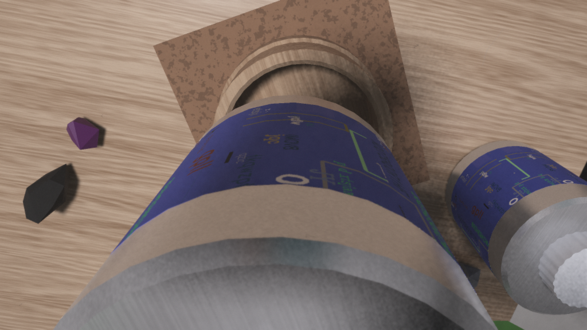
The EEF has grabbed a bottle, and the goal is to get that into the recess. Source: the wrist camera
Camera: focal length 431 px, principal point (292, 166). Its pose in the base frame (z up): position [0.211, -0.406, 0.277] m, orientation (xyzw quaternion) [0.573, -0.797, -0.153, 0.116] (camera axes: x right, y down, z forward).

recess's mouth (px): (302, 142)
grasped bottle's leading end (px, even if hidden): (291, 201)
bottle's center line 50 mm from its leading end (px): (285, 310)
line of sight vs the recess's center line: 19°
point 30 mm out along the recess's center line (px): (305, 165)
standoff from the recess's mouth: 78.9 mm
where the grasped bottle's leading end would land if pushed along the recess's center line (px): (290, 125)
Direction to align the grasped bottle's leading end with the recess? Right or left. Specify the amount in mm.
right, 5.5 mm
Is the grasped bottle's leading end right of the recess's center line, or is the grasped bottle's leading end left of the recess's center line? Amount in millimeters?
left, 5.5 mm
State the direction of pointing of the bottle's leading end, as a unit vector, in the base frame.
[-0.04, -0.02, -1.00]
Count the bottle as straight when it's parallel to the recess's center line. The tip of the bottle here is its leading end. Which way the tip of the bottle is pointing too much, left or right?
It points too much to the right.
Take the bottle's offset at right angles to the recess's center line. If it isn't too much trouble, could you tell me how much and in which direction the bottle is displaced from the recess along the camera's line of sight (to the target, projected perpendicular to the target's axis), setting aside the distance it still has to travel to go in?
8.7 mm toward the camera
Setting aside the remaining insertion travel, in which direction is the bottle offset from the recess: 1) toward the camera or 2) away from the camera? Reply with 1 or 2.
1
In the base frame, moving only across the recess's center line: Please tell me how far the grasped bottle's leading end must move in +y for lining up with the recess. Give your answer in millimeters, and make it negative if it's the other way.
-3.1
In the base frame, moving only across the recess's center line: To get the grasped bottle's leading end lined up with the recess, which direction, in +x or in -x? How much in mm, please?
-x, 9.8 mm
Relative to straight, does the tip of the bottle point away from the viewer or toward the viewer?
away
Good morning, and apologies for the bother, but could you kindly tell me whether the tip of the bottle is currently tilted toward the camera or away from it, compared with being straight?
Away
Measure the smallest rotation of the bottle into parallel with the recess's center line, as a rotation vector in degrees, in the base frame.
[1, -2, 0]
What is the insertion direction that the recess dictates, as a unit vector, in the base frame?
[0.00, 0.00, -1.00]
